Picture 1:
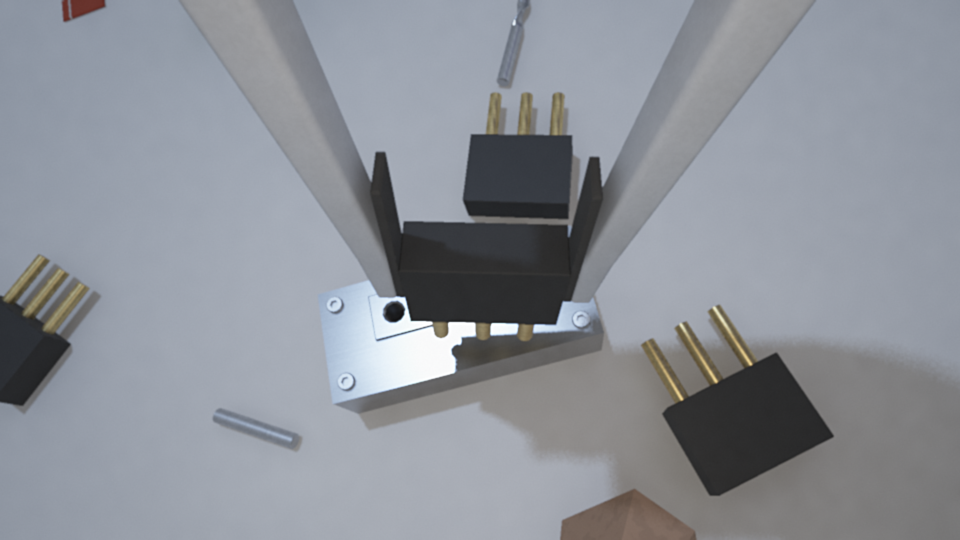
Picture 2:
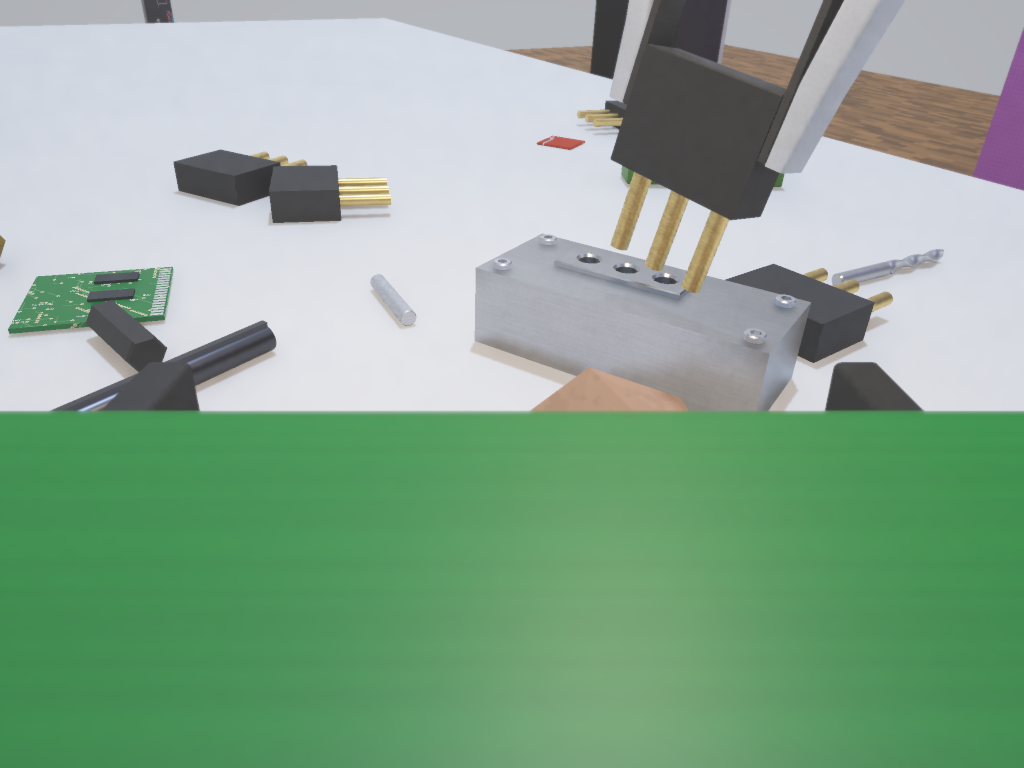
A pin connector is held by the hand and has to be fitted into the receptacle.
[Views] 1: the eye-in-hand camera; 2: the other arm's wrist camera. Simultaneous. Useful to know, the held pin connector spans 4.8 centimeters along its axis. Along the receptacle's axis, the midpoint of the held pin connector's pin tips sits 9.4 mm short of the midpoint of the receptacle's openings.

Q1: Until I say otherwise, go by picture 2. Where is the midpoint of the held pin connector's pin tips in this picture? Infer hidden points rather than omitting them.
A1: (653, 266)
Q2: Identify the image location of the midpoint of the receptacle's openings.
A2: (626, 268)
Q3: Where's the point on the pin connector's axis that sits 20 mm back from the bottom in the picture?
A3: (681, 191)
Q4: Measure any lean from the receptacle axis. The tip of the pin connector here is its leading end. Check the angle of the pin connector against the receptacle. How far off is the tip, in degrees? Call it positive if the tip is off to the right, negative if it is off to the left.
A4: -12°
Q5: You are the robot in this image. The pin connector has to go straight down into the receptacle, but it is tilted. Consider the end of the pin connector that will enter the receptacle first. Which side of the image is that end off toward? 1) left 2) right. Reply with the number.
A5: 1
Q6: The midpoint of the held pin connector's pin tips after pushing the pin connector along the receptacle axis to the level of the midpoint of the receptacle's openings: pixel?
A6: (648, 300)
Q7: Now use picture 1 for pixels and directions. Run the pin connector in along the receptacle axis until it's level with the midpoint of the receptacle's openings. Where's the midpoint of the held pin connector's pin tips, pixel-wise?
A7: (487, 340)
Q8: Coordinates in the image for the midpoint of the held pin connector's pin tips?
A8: (483, 332)
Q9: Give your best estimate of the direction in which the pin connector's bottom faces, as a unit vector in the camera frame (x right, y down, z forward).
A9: [-0.01, 0.48, 0.88]
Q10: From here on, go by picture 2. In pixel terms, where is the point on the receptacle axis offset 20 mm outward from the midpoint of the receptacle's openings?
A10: (635, 199)
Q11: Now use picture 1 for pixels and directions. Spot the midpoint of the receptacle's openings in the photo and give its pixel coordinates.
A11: (430, 301)
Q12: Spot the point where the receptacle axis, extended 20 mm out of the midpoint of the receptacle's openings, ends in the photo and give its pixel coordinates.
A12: (415, 281)
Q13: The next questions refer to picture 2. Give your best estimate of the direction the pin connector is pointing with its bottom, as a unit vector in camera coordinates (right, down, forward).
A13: [-0.24, 0.83, 0.51]
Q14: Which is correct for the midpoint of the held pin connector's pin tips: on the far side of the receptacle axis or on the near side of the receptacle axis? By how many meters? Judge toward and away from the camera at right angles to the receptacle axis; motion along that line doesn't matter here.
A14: 0.0209 m to the near side
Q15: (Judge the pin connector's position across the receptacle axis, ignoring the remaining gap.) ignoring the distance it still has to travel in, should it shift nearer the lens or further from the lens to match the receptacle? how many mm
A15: further from the lens, 20.9 mm
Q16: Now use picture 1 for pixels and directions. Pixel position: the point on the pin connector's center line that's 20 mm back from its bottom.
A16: (483, 302)
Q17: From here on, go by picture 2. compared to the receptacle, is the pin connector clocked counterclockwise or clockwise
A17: clockwise
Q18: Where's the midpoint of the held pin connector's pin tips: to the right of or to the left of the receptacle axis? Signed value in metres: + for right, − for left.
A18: +0.0070
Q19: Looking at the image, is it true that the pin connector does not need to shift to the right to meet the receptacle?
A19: Yes
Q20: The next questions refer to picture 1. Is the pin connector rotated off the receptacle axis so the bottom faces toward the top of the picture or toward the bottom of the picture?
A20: down
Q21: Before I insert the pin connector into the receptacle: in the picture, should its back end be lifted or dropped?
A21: Dropped
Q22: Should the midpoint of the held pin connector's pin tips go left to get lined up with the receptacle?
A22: yes
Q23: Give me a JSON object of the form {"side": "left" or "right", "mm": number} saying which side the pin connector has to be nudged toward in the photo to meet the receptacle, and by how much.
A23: {"side": "left", "mm": 17.9}
